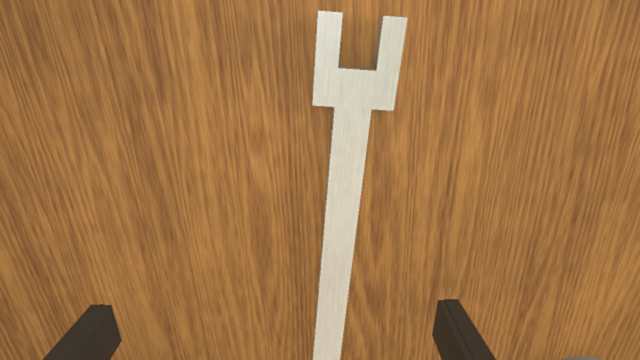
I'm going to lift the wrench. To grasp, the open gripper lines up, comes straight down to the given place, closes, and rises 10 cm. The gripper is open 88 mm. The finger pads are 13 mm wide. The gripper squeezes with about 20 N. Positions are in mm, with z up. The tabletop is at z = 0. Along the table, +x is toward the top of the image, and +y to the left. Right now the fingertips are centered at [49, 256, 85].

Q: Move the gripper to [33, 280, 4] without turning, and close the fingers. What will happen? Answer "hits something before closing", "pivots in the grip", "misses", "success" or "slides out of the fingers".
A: hits something before closing
